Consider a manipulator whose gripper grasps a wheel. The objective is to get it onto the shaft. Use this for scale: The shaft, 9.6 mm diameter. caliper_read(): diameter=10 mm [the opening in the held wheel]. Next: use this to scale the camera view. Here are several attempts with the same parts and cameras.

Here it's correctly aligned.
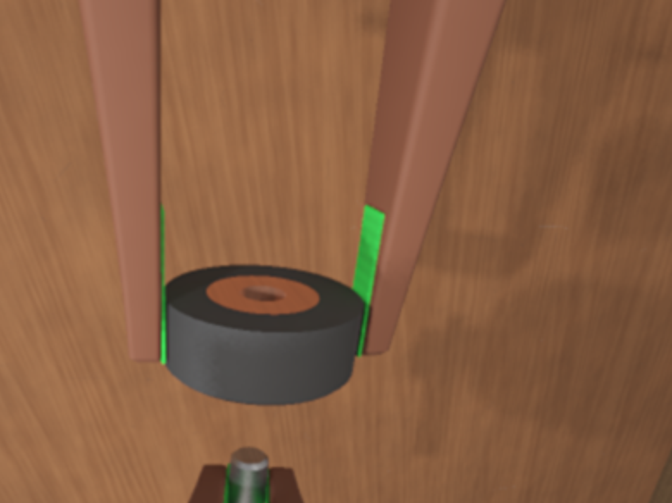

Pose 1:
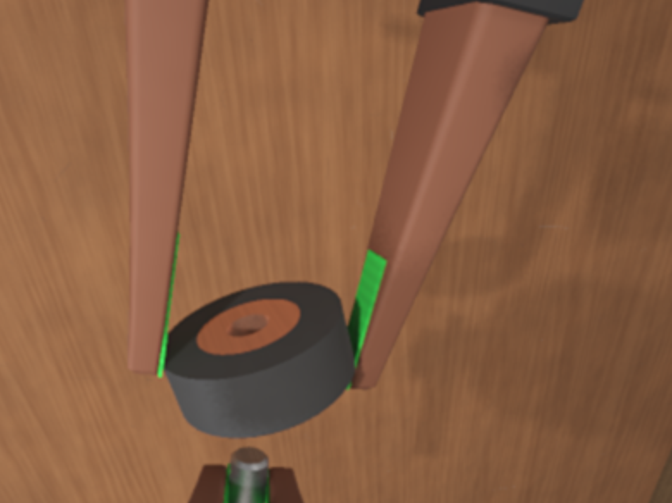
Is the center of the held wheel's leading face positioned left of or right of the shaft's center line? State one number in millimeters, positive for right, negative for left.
2
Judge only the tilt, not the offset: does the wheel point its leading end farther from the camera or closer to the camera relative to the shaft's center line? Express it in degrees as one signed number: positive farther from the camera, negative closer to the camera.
6
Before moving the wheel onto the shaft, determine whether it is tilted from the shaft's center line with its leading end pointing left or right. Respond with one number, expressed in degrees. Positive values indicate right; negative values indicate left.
19
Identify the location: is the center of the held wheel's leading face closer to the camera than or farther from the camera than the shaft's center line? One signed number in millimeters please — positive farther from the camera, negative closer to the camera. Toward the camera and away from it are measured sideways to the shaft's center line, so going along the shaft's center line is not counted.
4
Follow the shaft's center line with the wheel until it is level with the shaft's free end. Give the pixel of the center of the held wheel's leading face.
[260, 447]

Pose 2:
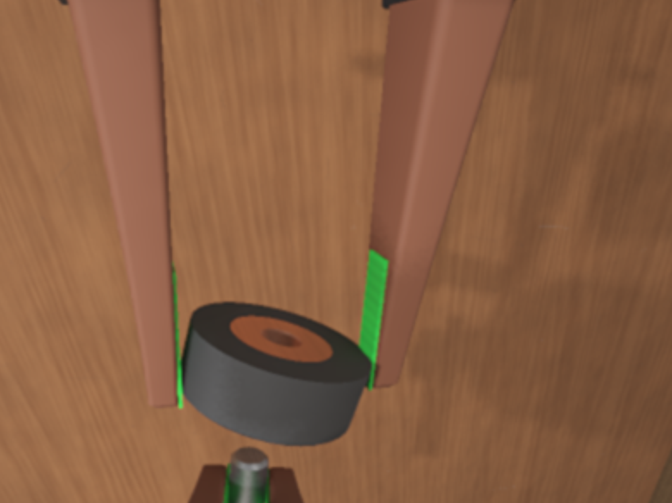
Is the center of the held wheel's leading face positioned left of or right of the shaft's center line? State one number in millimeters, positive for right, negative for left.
2
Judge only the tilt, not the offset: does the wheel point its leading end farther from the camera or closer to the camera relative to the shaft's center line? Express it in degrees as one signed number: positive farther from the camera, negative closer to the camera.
-3
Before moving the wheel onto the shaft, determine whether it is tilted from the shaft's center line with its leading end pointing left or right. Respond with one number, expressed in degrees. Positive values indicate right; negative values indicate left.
-11
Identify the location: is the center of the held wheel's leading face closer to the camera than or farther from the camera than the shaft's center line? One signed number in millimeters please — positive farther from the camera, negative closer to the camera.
3
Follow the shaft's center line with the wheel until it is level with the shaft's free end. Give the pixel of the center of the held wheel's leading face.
[258, 449]

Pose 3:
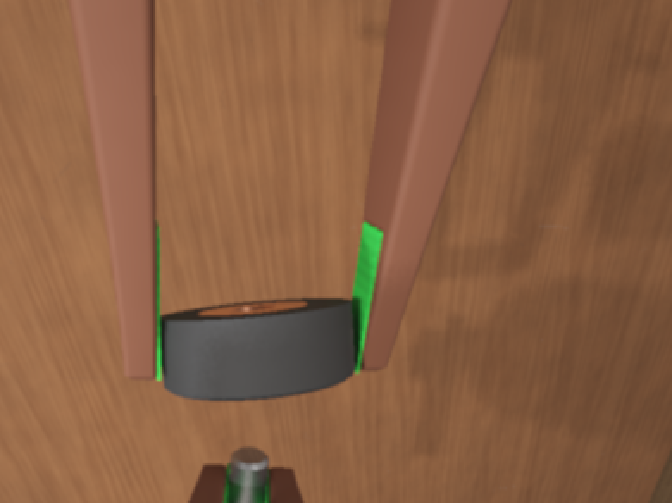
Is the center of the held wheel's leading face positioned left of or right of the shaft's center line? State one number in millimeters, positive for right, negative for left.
1
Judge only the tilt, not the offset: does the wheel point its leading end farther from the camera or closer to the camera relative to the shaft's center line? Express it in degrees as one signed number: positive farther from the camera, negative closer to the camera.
-16
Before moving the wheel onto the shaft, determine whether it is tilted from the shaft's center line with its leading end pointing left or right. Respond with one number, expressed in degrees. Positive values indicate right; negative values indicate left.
9
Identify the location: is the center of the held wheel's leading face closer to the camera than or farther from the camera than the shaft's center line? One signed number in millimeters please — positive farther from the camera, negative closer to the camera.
-2
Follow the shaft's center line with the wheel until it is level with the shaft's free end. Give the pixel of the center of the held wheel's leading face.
[251, 461]
